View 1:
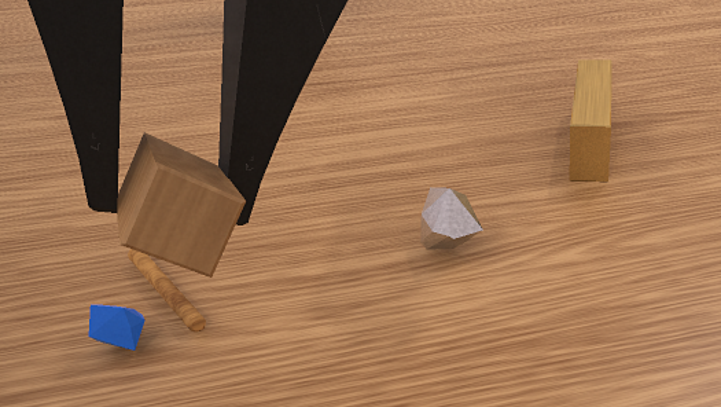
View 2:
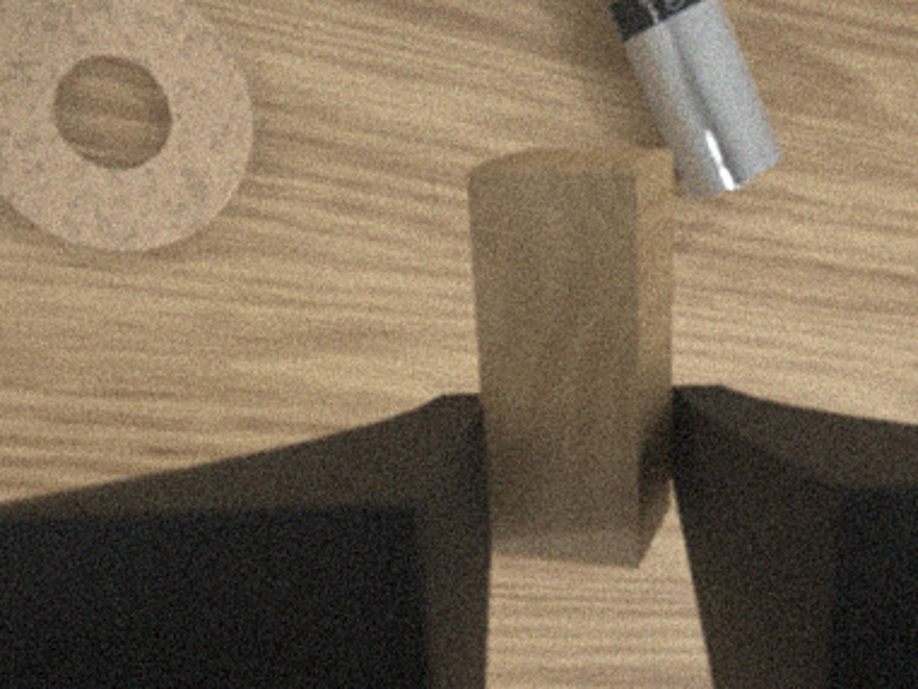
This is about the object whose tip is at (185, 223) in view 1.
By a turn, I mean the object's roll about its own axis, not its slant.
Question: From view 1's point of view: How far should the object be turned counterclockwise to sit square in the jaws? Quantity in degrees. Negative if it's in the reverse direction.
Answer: 18

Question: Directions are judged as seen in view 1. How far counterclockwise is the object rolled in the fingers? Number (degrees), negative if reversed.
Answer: -18

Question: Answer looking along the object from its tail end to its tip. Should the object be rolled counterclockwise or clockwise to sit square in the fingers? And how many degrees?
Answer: Clockwise, 18 deg
